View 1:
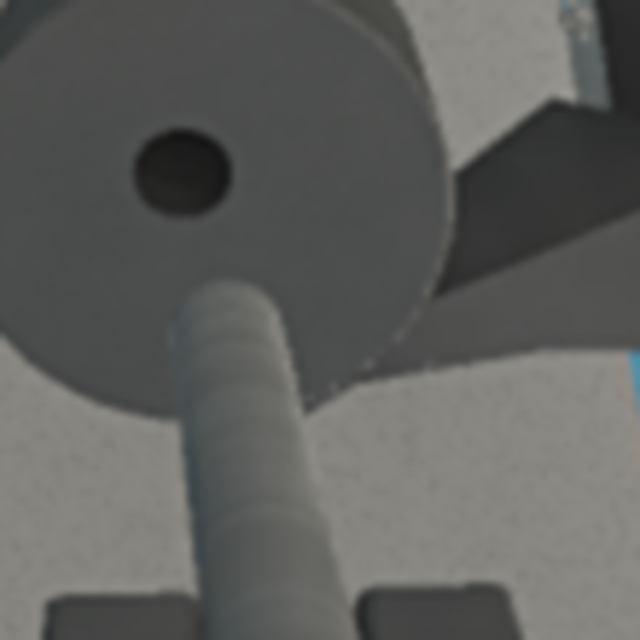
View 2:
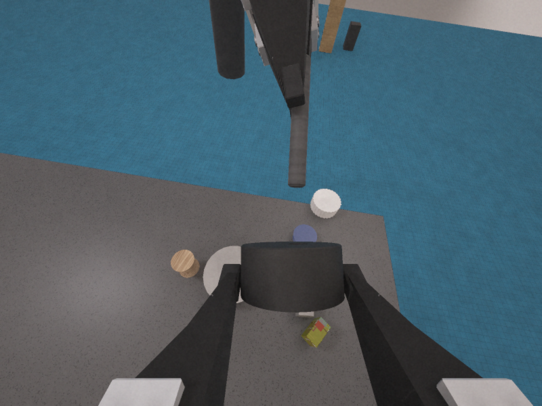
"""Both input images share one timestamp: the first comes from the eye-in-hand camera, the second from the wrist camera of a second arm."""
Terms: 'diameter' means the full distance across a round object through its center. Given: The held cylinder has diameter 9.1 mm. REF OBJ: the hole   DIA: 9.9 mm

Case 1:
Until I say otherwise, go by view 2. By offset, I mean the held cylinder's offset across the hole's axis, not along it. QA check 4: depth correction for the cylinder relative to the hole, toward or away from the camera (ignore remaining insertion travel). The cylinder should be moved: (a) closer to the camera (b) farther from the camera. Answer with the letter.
b
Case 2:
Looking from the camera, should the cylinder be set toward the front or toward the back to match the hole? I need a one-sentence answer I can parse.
It should be set toward the back.
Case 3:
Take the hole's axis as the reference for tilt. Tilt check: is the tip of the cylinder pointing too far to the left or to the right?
left
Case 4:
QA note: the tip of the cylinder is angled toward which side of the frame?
Left
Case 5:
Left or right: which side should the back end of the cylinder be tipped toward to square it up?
Left
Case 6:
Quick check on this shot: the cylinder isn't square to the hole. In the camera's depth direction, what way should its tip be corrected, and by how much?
Toward the camera, 4.5°
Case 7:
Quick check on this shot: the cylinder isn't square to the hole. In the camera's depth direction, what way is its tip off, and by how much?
Away from the camera, 4.5°
